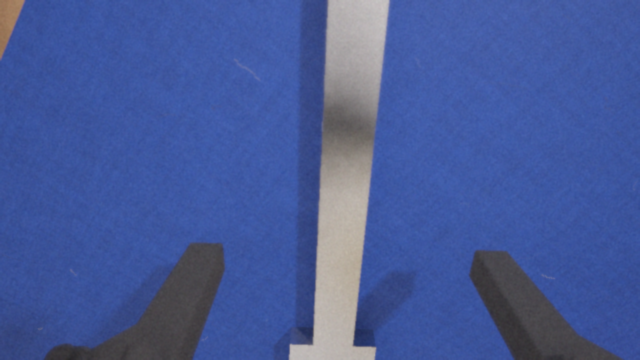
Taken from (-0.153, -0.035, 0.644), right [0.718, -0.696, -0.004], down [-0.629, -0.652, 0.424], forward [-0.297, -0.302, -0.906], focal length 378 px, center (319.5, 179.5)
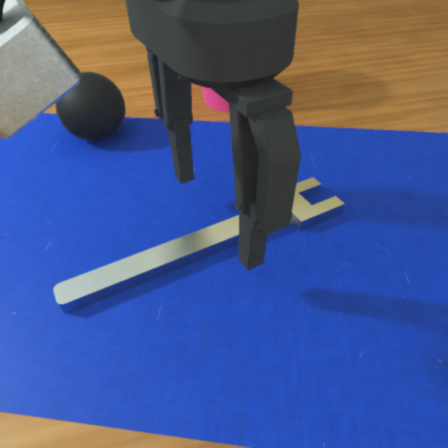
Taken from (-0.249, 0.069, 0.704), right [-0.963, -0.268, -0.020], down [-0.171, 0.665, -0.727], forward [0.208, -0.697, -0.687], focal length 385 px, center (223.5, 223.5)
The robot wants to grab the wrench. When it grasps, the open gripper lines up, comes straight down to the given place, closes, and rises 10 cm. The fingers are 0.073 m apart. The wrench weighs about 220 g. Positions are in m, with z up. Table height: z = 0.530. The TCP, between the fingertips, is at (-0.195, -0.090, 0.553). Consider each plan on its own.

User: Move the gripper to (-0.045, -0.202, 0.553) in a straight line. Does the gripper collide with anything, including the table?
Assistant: Yes

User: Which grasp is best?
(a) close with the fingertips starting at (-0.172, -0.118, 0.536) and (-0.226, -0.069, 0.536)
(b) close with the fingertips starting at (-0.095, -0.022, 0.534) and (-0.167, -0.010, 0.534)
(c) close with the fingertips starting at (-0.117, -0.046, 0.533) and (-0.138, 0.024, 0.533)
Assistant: (a)

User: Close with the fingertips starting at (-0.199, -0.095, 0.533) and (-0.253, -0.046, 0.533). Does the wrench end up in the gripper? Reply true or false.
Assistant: false
